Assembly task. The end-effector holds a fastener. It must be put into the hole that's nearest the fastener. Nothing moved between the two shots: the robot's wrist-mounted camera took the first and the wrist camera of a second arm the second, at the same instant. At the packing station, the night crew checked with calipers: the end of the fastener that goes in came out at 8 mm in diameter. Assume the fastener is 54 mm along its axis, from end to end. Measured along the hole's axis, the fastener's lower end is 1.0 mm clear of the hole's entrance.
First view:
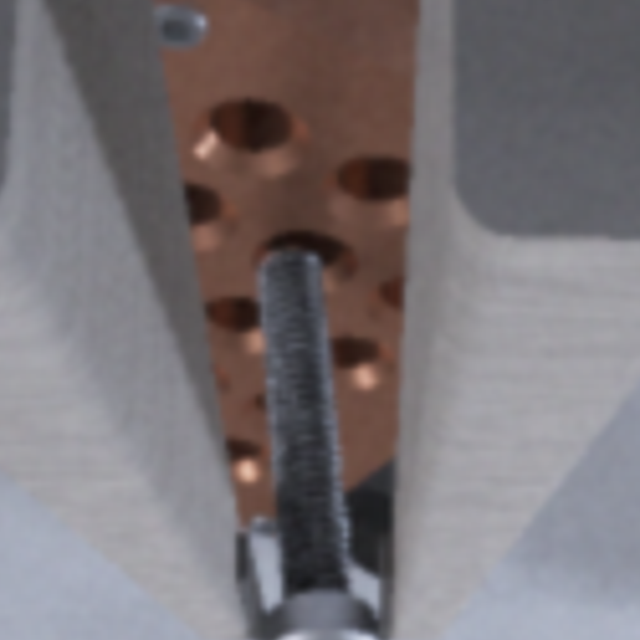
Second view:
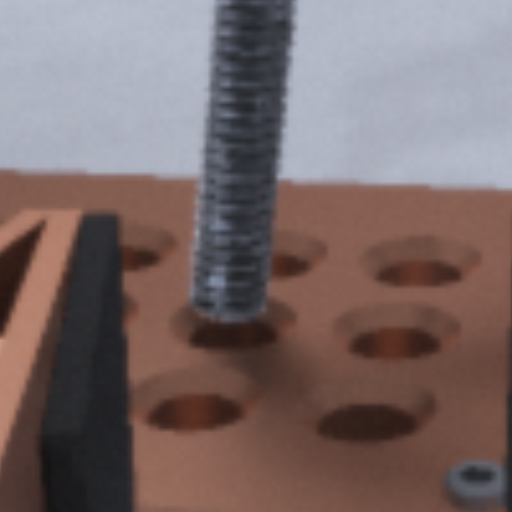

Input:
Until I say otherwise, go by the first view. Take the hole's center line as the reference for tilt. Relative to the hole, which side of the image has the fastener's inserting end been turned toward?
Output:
Left
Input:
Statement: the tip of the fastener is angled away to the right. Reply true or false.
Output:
false
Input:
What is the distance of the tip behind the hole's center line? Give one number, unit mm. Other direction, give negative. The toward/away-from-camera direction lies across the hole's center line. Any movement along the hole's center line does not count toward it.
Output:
0.0
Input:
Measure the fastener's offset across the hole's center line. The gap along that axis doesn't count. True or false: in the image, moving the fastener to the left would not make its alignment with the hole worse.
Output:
False
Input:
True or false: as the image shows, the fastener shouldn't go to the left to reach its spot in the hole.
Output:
True
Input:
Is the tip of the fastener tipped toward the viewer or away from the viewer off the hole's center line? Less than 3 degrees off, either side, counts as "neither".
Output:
Away
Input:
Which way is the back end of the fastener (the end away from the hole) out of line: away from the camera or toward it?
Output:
Toward it
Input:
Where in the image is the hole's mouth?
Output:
(304,263)
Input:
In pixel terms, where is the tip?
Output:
(290,269)
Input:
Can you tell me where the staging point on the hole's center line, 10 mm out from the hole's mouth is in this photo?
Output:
(302,334)
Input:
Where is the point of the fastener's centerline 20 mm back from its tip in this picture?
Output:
(301,403)
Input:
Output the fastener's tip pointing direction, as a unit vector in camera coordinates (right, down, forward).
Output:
[-0.09, -0.89, 0.44]
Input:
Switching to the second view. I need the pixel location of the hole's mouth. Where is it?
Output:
(232,321)
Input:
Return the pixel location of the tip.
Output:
(227,305)
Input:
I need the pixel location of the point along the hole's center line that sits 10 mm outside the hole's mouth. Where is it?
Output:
(227,229)
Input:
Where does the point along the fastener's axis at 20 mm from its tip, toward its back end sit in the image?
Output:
(244,121)
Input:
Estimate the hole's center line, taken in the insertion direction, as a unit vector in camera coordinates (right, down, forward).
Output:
[0.04, 0.89, 0.46]
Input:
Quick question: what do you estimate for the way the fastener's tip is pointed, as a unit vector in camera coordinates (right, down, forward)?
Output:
[-0.09, 0.86, 0.50]
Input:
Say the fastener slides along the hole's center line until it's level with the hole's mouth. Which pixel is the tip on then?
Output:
(228,314)
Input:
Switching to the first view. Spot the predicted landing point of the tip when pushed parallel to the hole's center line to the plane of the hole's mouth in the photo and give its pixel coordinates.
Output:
(290,262)
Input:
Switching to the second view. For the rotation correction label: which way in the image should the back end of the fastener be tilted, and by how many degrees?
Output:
Left, 8°
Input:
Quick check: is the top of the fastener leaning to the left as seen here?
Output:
No.
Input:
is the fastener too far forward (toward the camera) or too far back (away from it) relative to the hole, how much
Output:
too far back, 1.7 mm
